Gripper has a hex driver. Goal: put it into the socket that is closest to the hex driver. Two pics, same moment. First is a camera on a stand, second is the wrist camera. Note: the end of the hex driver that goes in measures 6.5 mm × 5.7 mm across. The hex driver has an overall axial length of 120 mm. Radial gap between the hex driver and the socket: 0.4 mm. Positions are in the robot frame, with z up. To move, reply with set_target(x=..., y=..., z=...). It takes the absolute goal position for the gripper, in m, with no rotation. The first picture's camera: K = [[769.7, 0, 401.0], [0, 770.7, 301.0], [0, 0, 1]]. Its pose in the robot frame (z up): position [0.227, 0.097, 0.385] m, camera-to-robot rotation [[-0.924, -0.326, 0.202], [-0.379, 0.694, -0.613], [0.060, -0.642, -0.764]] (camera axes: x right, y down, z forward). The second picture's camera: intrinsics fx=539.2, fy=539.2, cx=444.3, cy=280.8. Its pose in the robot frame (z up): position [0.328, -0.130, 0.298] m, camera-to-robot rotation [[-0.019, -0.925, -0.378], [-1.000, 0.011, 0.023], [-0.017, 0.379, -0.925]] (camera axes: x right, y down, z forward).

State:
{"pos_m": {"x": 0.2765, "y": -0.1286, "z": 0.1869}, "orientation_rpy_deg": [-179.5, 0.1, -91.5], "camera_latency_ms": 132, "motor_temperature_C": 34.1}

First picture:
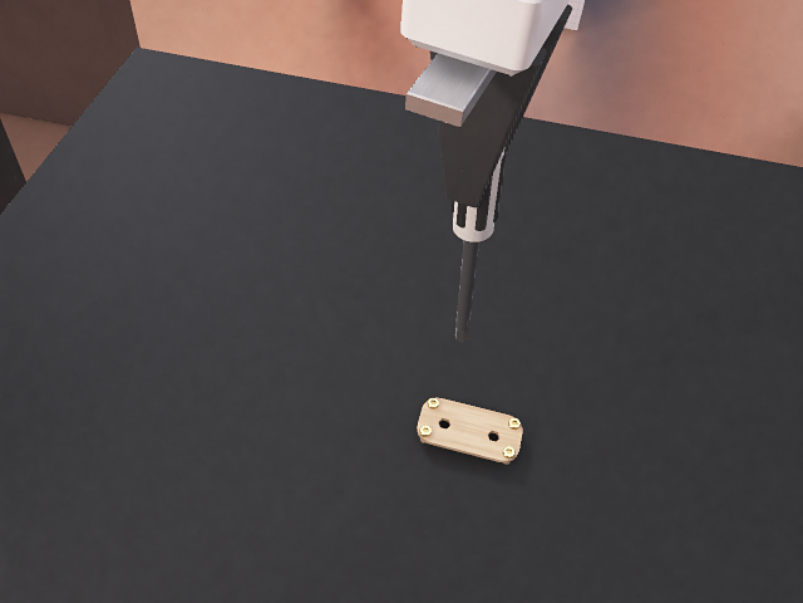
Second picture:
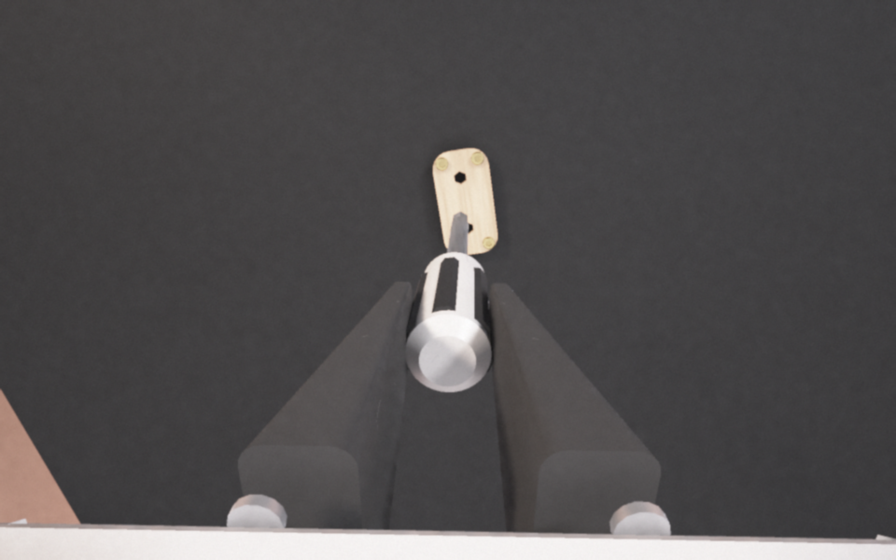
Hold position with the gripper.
set_target(x=0.2765, y=-0.1286, z=0.1869)
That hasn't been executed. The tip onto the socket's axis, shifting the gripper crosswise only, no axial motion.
set_target(x=0.2766, y=-0.1293, z=0.1869)
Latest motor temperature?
34.1 C
